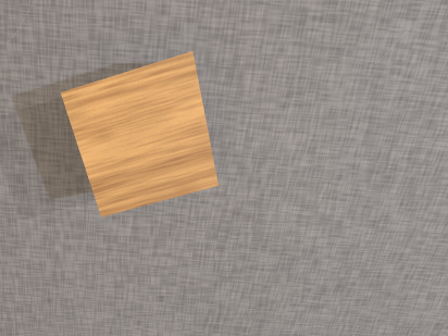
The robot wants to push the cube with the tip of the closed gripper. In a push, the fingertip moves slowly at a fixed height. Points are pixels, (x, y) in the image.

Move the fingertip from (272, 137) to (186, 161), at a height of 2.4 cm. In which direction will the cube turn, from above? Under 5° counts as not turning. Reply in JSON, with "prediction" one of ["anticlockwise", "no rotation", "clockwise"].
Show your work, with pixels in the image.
In the image, it goes mostly left.
The center of mass is at (142, 134).
The push's line passes below the center of mass.
Pushing left, below the center of mass, turns it clockwise.
Answer: {"prediction": "clockwise"}
